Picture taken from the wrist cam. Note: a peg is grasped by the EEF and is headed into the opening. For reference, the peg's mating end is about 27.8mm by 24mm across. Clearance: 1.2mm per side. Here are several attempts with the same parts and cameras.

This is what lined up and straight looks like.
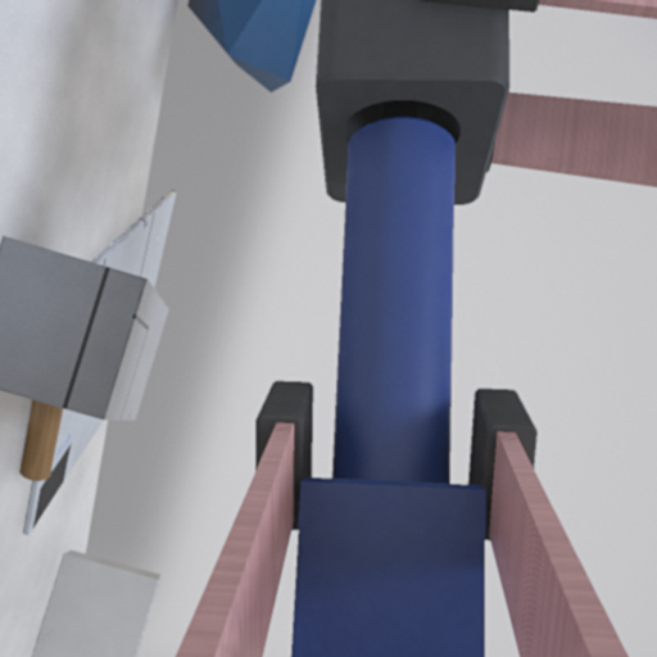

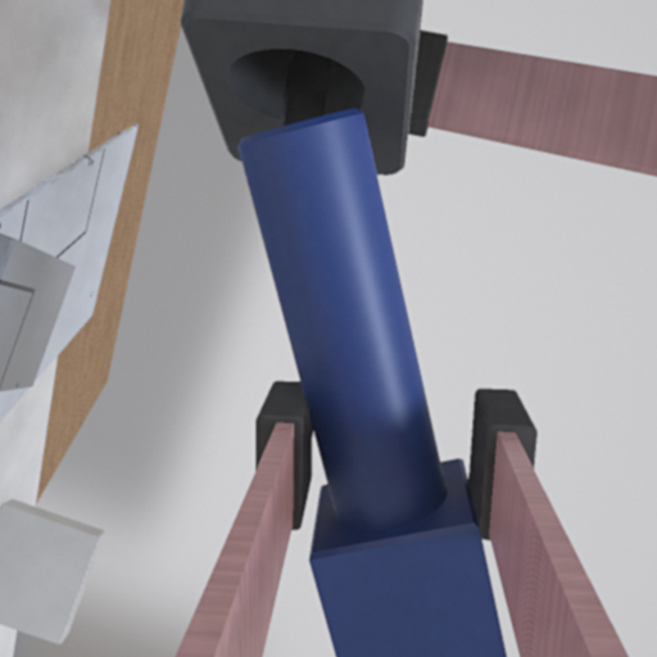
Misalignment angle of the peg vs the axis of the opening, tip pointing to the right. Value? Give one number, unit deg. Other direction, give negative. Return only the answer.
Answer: -23
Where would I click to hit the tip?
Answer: (298, 123)
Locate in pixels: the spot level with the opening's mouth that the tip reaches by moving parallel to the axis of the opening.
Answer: (304, 85)
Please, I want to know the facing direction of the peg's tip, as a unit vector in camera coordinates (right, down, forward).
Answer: [-0.24, -0.93, -0.28]
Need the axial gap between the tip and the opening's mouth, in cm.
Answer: 0.8 cm

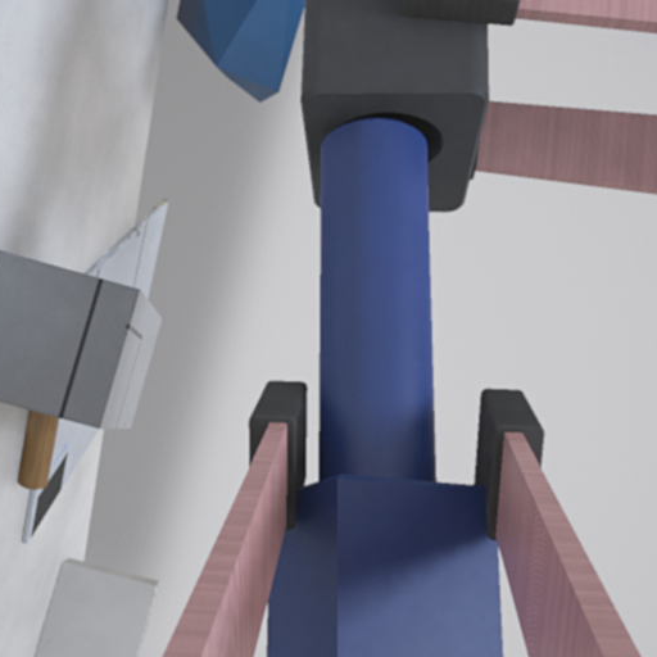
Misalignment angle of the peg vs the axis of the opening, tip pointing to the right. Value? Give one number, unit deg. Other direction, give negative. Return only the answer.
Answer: -2
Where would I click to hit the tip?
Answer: (373, 144)
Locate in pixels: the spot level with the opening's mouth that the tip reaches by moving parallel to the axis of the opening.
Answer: (373, 135)
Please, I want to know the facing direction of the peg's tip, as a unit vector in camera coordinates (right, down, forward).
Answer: [0.01, -0.97, 0.26]
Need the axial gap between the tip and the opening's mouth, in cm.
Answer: 0.2 cm

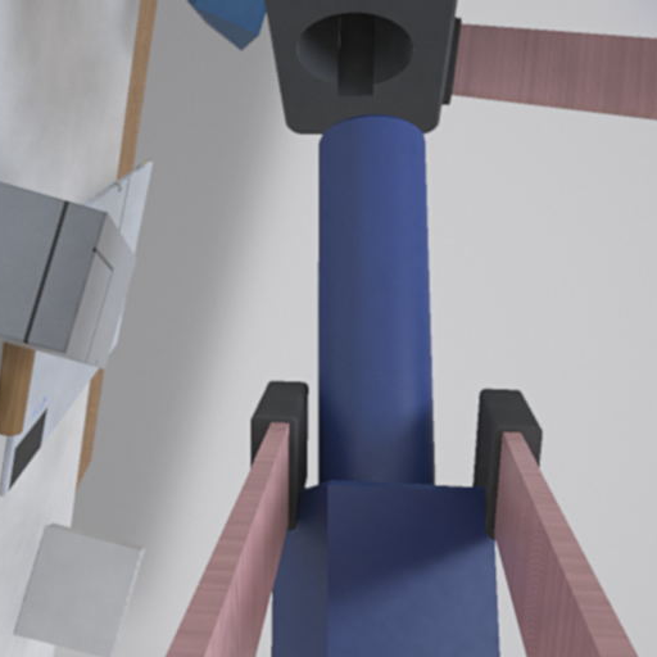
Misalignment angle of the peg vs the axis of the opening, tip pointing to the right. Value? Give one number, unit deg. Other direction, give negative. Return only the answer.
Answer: -2
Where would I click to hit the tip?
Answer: (371, 140)
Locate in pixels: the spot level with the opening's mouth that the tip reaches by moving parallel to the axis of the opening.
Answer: (373, 63)
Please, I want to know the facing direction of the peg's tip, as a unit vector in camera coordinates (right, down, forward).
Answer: [0.00, -0.97, 0.23]
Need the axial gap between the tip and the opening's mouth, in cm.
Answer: 2.0 cm

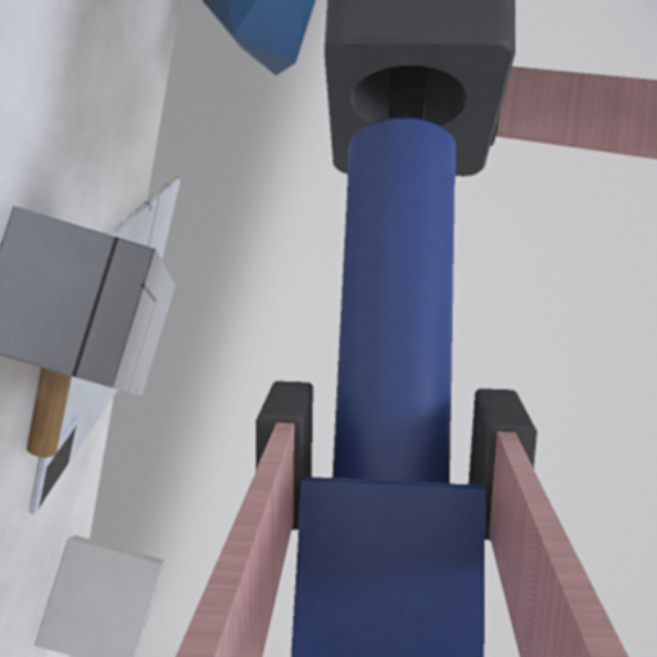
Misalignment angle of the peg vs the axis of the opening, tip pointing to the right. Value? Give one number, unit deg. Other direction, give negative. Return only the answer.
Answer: 0
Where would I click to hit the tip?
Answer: (402, 144)
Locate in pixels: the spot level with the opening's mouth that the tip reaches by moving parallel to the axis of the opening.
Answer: (403, 100)
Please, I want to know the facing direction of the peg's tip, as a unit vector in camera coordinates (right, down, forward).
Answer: [0.06, -0.97, 0.25]
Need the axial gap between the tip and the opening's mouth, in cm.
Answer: 1.1 cm

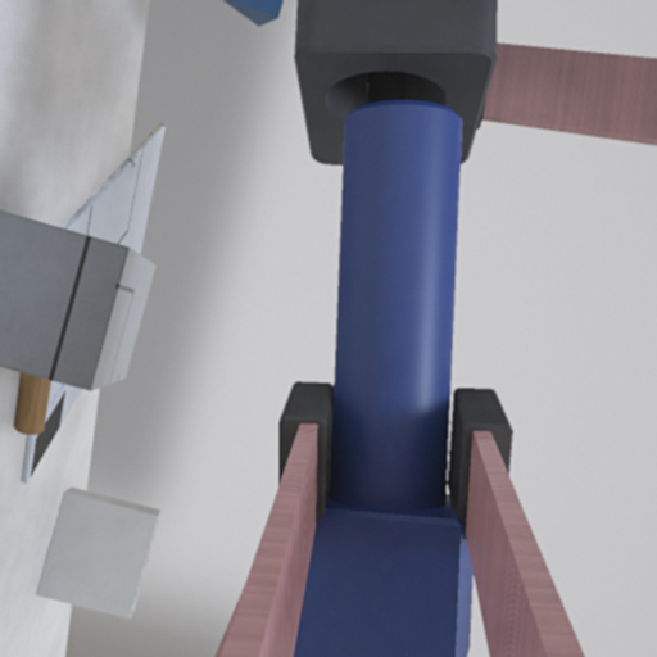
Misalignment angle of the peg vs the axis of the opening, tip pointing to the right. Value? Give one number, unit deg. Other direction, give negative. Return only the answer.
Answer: 0
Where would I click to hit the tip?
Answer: (403, 116)
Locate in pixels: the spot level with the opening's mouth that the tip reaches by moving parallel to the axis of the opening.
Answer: (404, 78)
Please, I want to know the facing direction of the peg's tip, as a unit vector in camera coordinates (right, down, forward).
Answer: [0.04, -1.00, -0.02]
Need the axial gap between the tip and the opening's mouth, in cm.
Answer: 0.8 cm

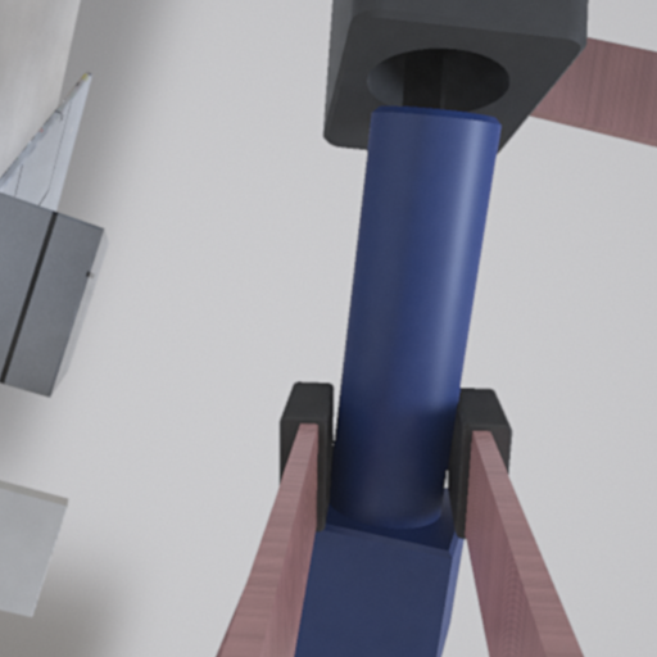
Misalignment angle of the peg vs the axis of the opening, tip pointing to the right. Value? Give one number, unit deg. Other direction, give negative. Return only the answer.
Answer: +5
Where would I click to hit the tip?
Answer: (436, 112)
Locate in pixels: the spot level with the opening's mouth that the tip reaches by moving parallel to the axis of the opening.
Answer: (438, 82)
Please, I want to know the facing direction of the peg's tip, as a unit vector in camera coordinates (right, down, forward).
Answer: [0.10, -0.96, -0.27]
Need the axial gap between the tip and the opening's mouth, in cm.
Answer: 0.6 cm

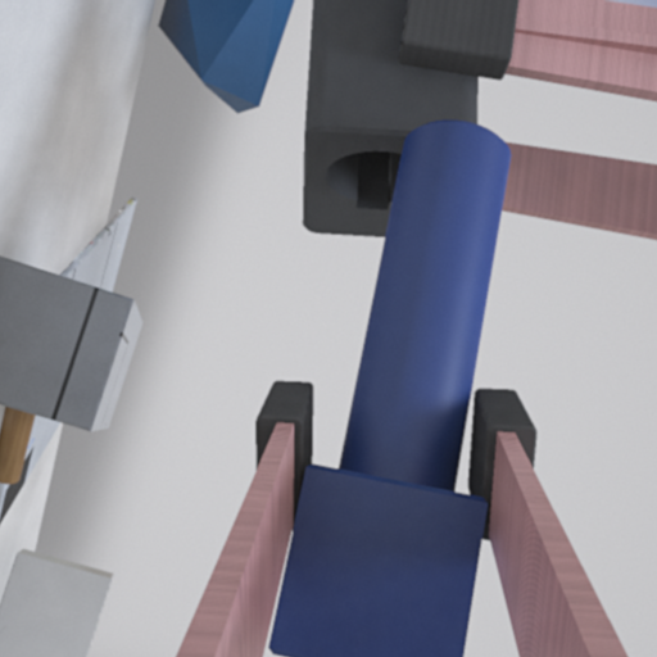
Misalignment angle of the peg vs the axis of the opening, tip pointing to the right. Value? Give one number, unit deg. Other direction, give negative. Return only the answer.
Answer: +9
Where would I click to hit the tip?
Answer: (457, 147)
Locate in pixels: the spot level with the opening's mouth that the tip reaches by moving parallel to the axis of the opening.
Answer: (457, 136)
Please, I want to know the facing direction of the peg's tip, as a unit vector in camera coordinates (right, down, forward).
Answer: [0.20, -0.95, 0.23]
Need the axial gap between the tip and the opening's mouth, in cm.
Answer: 0.3 cm
